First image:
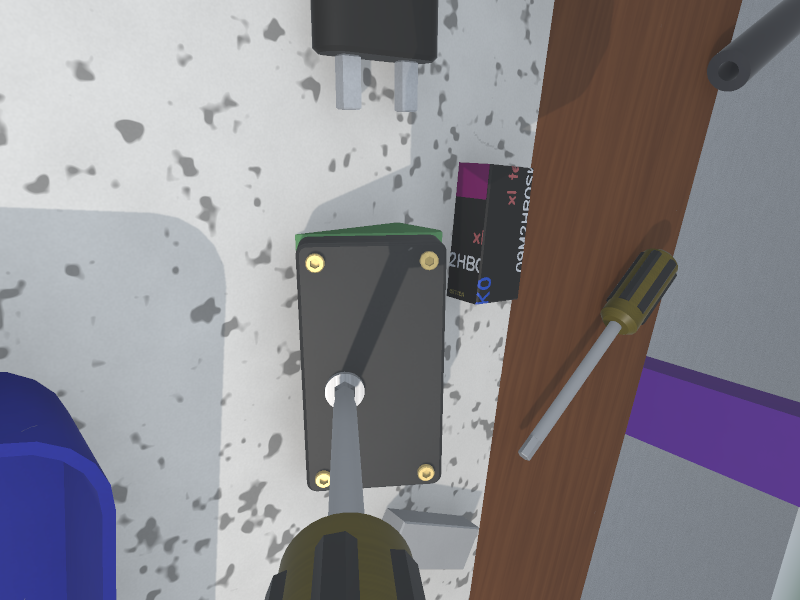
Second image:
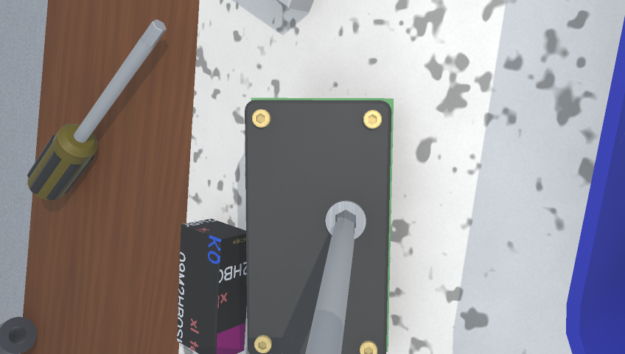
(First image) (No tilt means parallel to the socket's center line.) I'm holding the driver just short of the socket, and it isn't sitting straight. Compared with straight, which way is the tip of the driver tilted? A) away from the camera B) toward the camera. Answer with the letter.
A

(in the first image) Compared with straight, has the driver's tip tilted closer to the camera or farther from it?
Farther from the camera.

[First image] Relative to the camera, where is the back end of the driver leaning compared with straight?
Toward the camera

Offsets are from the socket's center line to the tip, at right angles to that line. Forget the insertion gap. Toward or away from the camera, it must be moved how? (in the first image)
Away from the camera

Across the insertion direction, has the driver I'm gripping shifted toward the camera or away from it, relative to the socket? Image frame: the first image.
It has shifted toward the camera.

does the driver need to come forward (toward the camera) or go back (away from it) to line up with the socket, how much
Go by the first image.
back, 0.9 mm
